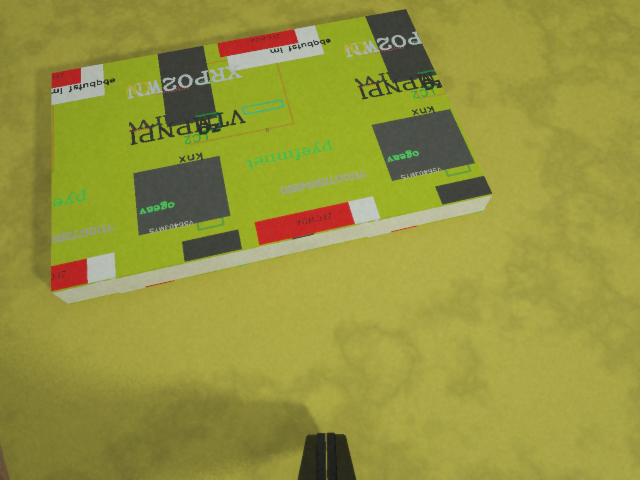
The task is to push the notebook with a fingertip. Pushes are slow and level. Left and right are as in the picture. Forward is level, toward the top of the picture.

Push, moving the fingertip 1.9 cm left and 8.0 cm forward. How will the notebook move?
It slides along with almost no turn.

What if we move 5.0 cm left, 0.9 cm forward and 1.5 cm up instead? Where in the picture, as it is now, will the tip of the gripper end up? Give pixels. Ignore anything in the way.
(100, 397)
